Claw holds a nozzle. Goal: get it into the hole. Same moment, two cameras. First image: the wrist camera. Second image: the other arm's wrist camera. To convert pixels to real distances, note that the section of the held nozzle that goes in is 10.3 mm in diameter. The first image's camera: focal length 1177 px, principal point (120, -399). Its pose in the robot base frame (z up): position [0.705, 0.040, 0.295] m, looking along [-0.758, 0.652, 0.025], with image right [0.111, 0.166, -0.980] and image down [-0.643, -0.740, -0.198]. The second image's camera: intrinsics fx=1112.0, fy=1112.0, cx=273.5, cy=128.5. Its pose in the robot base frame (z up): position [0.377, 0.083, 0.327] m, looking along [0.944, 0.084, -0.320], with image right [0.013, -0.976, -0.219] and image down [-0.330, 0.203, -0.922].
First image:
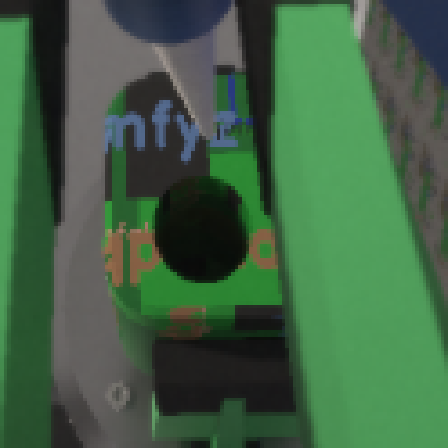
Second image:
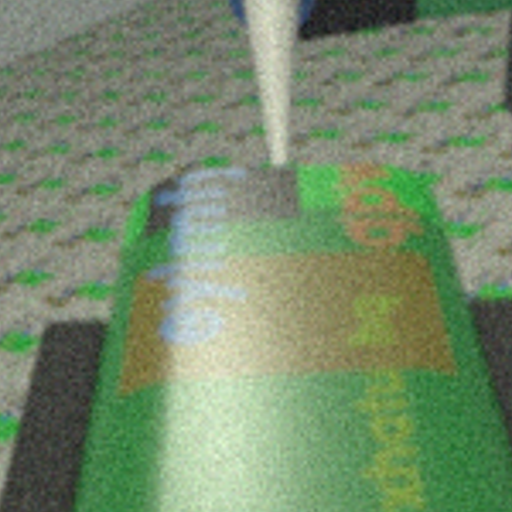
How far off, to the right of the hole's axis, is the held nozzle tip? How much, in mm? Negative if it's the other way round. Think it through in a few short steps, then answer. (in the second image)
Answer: Tip at (280, 169), hole at (338, 273)
Gap along the axis ≈ 27.2 mm
Pushed straight in, it lands at (286, 281)
Its miss has a component of 52.7 px left
Scale that way ≈ 8.29 px/mm
Offset = 52.7 / 8.29 = 6.4 mm
Final answer: -6.4
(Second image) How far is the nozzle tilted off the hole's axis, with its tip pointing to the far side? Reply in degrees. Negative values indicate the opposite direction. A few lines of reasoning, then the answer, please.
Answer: Tip at (280, 169)
50 mm back along its center line: (272, 8)
If it were straight, that would be at (273, 32)
The difference has a component of 24.5 px to the near side
At about 5.13 px/mm, that's 24.5 / 5.13 = 4.8 mm
Its tail end leans asin(4.8 / 50) = 6° that way, so its tip points to the far side
Final answer: 6
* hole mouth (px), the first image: (202, 227)
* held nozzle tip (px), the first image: (208, 131)
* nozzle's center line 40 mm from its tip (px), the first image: (181, 26)
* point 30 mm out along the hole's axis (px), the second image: (323, 152)
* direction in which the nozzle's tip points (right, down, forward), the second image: [0.03, 0.55, -0.83]
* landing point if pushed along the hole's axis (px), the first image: (205, 185)
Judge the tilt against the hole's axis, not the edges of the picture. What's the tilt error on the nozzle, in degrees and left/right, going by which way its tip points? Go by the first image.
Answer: 5° right
